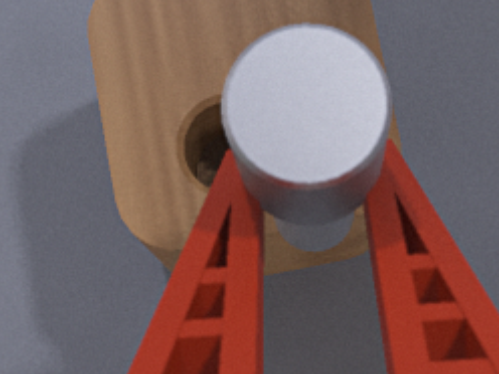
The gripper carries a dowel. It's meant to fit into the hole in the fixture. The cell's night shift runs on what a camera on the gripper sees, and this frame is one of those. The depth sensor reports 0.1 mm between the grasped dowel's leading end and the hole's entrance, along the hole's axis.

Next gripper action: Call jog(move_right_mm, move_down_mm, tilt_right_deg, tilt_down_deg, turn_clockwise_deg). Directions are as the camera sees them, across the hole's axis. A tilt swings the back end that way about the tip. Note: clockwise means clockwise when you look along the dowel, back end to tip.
jog(-10.4, -8.4, 0, 0, 0)
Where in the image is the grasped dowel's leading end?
(313, 212)
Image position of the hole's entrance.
(229, 145)
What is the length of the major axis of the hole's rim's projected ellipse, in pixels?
94
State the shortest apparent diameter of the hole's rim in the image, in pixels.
91
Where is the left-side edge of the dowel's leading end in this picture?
(273, 212)
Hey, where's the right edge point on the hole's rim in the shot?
(276, 145)
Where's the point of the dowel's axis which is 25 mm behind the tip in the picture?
(311, 174)
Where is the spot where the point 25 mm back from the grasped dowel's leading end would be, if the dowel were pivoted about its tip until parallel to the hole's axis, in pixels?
(311, 174)
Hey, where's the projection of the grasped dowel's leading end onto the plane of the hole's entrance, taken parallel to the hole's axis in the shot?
(313, 212)
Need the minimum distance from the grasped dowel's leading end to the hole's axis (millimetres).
13
